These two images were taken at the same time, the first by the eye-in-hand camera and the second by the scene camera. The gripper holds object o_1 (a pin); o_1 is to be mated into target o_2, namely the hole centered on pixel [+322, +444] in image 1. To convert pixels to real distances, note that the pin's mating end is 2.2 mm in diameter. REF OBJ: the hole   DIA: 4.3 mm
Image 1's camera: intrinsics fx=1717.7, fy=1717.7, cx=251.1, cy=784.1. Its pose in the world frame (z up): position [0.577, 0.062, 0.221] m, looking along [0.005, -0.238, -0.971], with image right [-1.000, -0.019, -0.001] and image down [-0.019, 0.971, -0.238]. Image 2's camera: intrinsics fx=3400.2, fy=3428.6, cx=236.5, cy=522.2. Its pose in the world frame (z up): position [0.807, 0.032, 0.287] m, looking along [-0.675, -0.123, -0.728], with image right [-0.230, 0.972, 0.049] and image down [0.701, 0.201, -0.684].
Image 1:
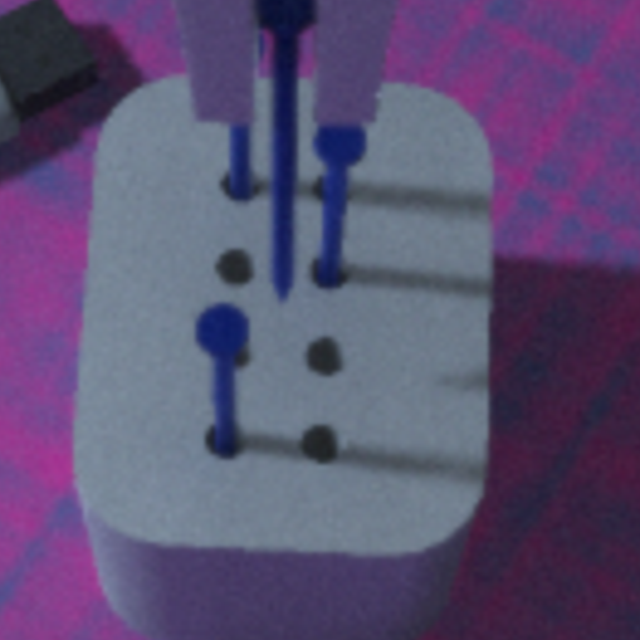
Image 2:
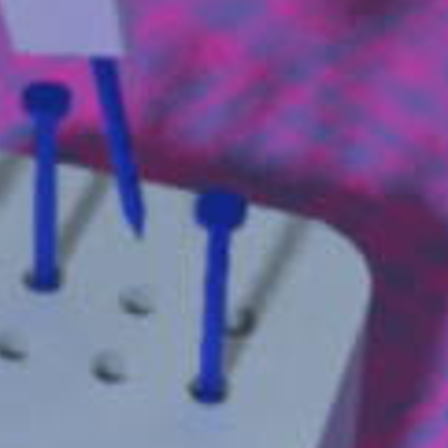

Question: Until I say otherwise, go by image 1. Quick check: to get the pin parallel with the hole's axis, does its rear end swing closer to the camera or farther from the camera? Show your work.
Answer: If it were straight, the pin would be seen about 29° from end-on
It's seen about 40° from end-on
Its rear end leans 40 - 29 = 11° farther from the camera, so its bottom points closer to the camera
Answer: Closer
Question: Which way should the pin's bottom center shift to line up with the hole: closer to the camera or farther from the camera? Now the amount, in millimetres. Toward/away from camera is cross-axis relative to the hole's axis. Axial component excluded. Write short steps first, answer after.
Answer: Image 1: bottom at [282, 303], hole at [322, 444]
Image 2: bottom at [140, 240], hole at [236, 321]
Let g be the gap along the axis, d the offset away from image 1's camera, and s the offset to the right in image 1
s ≈ -4.7 mm
In image 1 it looks 12.7 mm out along the axis: 0.42 g + 0.91 d + 0.03 s = 12.7
In image 2 it looks 6.9 mm out along the axis: 0.73 g + 0.16 d + 0.67 s = 6.9
Solving: g = 11.9 mm, d = 8.6 mm
Answer: 8.6 mm closer
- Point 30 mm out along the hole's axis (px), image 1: [336, 289]
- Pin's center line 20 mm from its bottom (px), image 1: [284, 144]
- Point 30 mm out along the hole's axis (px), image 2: [252, 77]
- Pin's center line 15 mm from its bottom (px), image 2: [113, 112]
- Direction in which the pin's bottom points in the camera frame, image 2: [0.14, 0.70, 0.70]
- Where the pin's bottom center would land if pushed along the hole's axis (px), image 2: [136, 333]
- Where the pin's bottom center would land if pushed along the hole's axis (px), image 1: [280, 363]
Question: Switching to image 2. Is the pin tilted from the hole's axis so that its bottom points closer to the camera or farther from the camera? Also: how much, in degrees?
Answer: 2° closer
